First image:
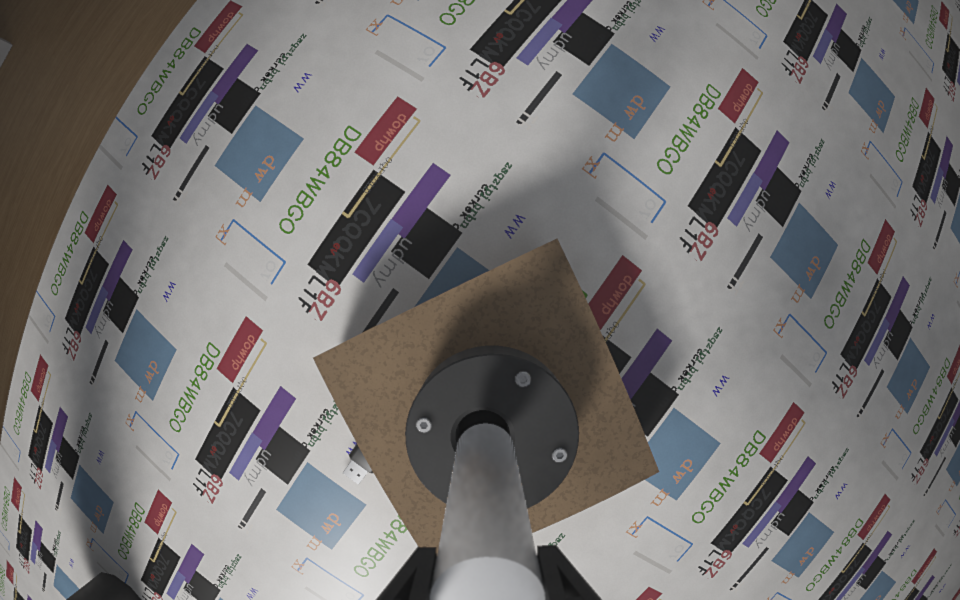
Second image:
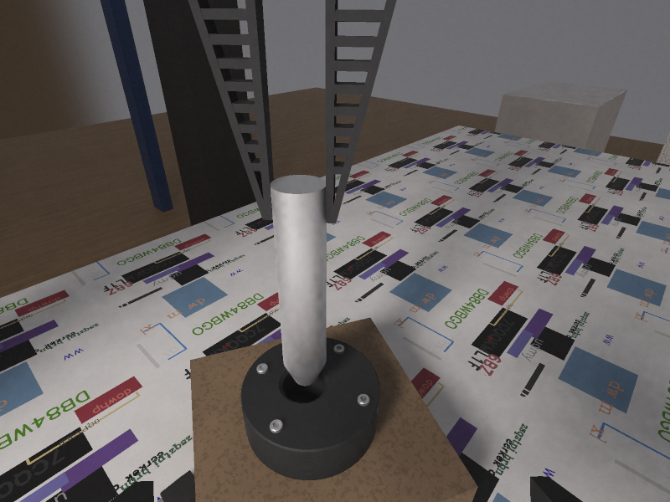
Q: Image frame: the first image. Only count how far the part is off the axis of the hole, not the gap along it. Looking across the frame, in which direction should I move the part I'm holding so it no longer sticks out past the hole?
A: To the left.
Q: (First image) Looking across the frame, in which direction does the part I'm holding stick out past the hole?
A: To the right.
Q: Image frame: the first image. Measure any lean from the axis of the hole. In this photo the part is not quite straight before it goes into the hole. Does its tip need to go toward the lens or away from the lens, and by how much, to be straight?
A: Toward the lens, 2°
